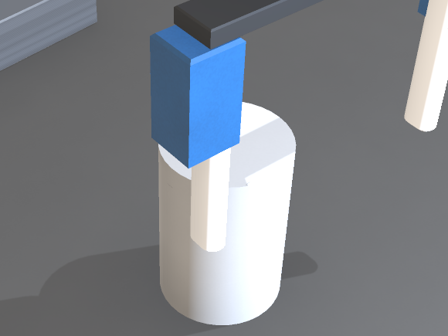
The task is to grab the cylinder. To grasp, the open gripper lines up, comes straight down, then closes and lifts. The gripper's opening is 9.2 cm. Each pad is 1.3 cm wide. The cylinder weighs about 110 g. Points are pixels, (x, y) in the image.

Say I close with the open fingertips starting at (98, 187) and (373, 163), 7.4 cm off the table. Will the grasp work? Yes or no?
No
